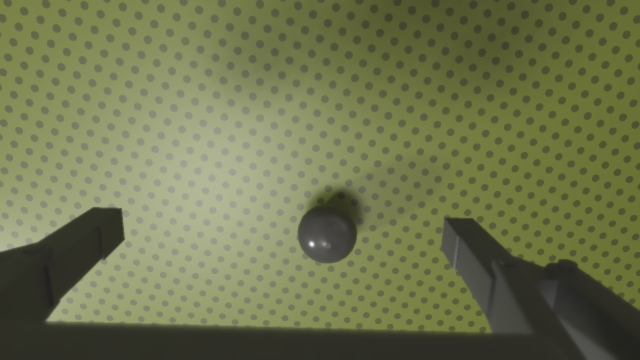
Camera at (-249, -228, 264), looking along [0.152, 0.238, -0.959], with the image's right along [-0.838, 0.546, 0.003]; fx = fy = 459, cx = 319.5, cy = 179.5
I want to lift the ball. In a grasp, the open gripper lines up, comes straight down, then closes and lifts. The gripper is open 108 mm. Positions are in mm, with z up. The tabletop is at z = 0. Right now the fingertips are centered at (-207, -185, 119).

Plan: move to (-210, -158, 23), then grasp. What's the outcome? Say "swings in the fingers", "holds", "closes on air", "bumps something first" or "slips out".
closes on air

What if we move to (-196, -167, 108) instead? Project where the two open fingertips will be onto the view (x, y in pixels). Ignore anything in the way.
(144, 262) and (432, 270)

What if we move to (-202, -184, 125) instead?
(108, 239) and (437, 248)

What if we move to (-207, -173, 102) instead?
(161, 230) and (445, 238)
